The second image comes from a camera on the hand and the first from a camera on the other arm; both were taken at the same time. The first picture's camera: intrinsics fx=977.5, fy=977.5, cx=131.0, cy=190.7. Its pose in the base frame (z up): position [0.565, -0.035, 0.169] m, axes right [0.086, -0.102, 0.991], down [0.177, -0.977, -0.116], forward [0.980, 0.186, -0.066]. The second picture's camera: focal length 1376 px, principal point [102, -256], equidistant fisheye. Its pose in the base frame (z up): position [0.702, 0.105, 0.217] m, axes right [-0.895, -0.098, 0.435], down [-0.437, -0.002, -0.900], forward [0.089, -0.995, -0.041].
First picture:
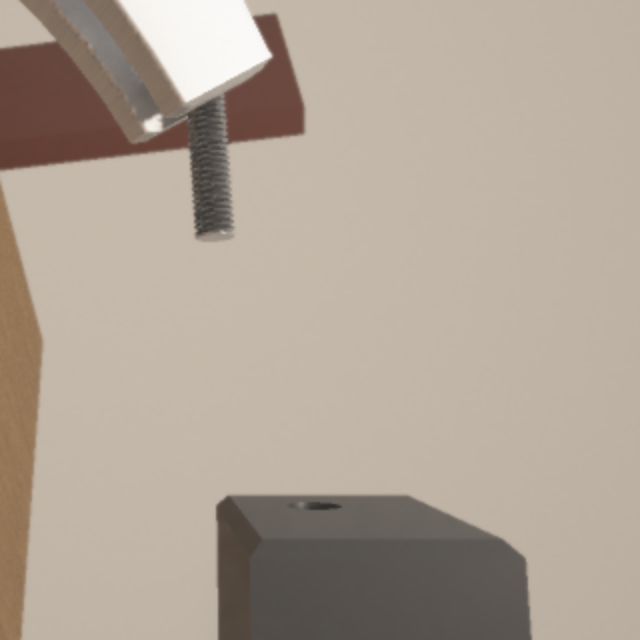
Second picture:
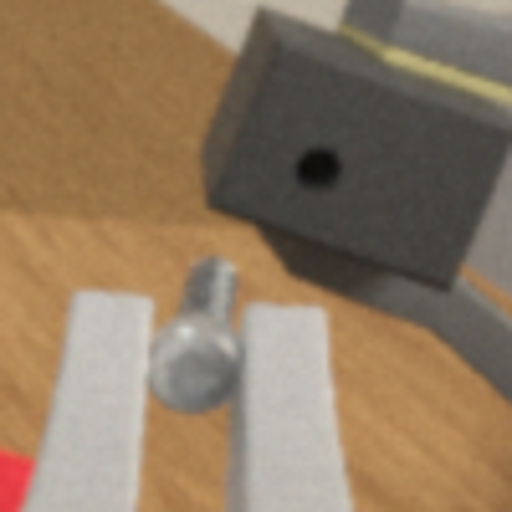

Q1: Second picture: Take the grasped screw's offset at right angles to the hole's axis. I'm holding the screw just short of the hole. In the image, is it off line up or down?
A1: down
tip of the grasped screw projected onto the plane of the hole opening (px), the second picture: [206, 208]
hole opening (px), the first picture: [314, 505]
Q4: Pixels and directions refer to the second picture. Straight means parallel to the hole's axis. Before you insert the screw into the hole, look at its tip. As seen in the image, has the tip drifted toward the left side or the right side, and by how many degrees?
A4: The right side, 5 degrees
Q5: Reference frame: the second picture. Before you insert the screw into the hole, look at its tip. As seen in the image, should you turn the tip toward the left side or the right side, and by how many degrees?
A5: The left side, 5 degrees
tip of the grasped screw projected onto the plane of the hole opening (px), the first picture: [219, 493]
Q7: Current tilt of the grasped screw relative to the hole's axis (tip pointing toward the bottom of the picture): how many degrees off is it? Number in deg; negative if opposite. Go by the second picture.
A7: -1
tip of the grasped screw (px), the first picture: [215, 238]
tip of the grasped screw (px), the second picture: [212, 279]
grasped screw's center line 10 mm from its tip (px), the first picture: [209, 157]
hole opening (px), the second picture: [318, 170]
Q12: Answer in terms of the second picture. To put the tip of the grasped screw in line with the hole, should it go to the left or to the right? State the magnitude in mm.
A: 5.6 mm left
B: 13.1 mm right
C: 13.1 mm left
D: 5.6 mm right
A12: B
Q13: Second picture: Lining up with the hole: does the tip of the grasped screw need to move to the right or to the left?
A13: right
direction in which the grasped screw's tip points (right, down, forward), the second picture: [0.14, 0.08, 0.99]
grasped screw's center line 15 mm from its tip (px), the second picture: [201, 332]
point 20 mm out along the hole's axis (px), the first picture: [307, 311]
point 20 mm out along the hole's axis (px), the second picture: [338, 211]
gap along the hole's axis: 29.3 mm
